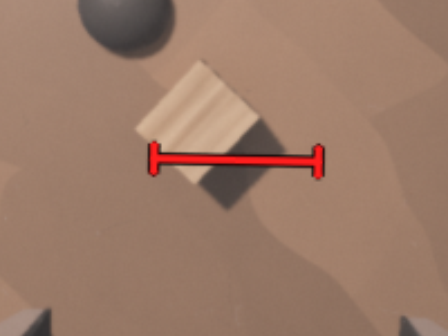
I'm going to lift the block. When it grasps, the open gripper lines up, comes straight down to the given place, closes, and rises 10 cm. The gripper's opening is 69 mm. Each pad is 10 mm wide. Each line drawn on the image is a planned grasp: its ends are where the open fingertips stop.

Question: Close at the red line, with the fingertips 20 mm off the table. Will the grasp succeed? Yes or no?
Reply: No
